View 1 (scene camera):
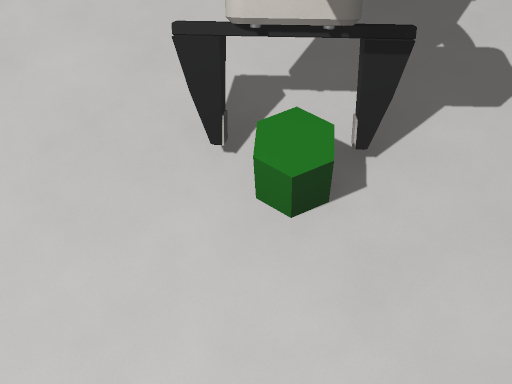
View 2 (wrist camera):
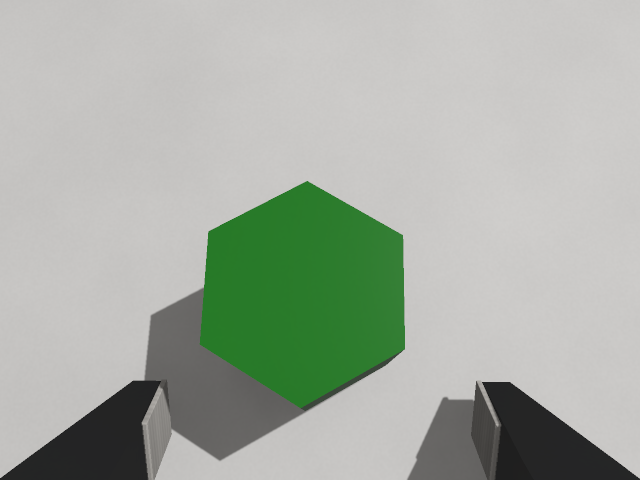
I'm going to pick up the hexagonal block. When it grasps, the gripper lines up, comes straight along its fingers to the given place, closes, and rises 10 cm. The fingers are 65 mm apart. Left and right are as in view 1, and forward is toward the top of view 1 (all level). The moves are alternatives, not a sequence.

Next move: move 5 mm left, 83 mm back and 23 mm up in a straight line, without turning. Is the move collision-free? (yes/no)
yes

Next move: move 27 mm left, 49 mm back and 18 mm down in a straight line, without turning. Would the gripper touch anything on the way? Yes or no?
Yes

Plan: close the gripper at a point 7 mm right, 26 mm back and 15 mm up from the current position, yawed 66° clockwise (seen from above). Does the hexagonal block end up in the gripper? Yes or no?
Yes

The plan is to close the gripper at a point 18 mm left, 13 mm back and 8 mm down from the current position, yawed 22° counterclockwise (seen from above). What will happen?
A finger hits the table on the way in.

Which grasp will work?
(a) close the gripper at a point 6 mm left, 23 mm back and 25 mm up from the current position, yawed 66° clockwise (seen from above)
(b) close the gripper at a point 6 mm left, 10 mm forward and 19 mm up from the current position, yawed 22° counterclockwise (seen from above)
(a)

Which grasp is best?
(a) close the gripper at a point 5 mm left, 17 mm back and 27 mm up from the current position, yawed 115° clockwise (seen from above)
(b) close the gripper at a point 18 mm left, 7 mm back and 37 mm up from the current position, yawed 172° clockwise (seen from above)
(a)

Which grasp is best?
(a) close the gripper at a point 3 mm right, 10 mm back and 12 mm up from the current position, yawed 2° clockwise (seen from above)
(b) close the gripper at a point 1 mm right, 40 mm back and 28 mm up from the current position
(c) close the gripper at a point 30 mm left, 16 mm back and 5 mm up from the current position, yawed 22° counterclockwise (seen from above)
(a)

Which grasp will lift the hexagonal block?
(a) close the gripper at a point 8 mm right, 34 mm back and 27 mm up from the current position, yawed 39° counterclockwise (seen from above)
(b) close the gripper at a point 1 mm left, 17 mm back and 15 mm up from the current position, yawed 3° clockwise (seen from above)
(b)

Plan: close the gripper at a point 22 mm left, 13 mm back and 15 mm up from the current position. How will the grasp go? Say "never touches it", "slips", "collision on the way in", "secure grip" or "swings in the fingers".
collision on the way in

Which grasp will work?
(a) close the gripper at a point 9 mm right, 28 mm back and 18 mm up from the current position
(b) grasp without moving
(a)

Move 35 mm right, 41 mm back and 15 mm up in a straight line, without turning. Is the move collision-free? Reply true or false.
false
